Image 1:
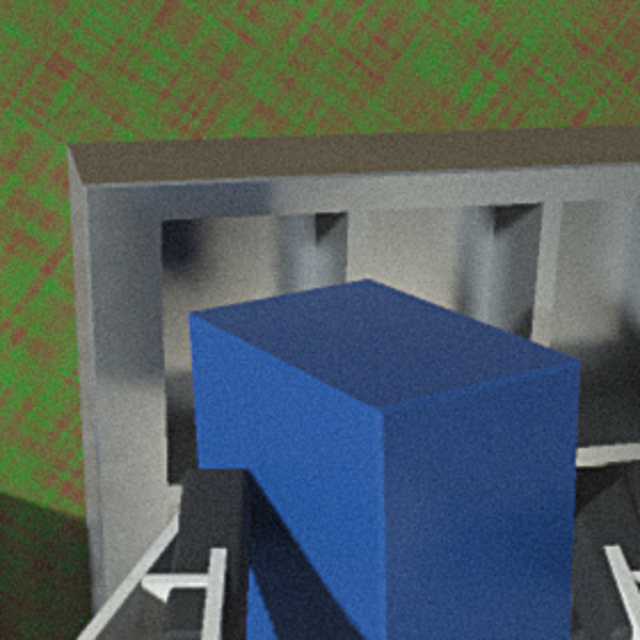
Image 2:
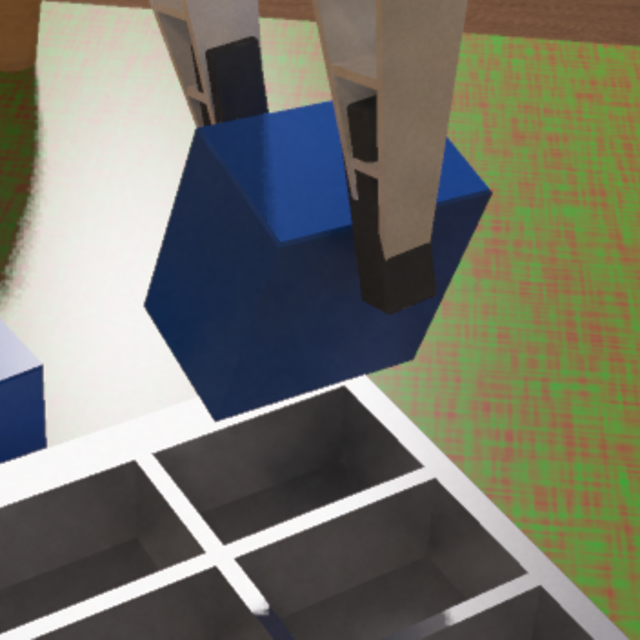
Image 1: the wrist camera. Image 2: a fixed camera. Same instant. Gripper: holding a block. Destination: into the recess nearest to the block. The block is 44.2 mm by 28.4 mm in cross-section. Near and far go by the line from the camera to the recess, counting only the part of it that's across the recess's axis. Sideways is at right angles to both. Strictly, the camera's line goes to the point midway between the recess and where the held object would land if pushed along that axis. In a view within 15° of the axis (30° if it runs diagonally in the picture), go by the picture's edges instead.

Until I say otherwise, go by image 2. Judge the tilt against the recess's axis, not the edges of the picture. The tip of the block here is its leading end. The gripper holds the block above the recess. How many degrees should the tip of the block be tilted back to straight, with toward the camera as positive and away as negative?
+12°
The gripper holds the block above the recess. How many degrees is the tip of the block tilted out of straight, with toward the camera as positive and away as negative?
-12°
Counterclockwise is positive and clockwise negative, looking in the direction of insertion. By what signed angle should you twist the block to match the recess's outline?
-2°
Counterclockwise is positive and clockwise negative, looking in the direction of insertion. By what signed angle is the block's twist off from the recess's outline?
+2°
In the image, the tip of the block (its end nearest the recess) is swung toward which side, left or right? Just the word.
left
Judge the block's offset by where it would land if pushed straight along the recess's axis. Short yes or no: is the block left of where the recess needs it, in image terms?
Yes
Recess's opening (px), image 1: (255, 352)
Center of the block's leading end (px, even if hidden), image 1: (286, 443)
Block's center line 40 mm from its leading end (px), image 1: (449, 542)
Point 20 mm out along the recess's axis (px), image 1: (283, 400)
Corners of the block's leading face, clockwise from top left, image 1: (190, 314), (363, 282), (369, 554), (210, 602)
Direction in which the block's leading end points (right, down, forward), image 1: [-0.52, -0.29, 0.80]
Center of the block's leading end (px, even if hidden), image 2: (279, 335)
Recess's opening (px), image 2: (288, 460)
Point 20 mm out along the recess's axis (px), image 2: (291, 379)
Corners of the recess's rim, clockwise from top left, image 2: (150, 453), (344, 384), (425, 467), (223, 546)
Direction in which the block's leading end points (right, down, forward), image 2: [-0.26, 0.71, 0.65]
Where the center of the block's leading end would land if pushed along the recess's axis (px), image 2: (274, 458)
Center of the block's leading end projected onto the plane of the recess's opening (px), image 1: (244, 365)
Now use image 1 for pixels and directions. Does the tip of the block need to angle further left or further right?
Further right
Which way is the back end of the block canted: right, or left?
It's canted right.
